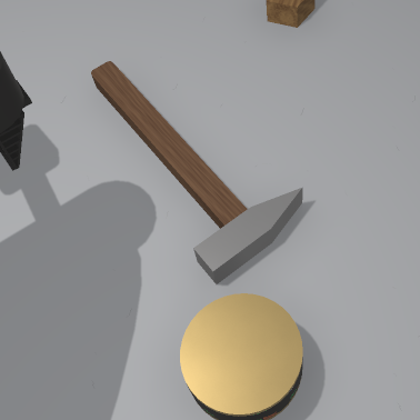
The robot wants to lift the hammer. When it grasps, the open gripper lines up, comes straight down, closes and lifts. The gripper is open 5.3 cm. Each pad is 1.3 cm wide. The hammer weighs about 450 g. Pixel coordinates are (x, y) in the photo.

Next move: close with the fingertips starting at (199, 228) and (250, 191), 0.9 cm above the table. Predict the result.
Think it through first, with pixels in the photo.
Way in: clear.
The fingers overlap it by 1.1 cm from their tips.
Width at the pads: 2.2 cm
Once gripped, the pads press on it head-on.
Weight: about 450 g
Center of mass: (234, 224), 1.8 cm horizontally from the middle of where it's gripped
The pads can hold that.
Answer: It's held firmly, and lifts cleanly.
